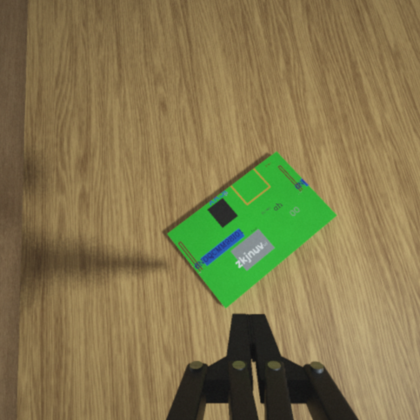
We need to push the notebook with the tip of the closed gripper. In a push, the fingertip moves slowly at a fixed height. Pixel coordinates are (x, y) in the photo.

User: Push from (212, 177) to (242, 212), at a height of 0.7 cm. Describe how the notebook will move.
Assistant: It slides along with almost no turn.
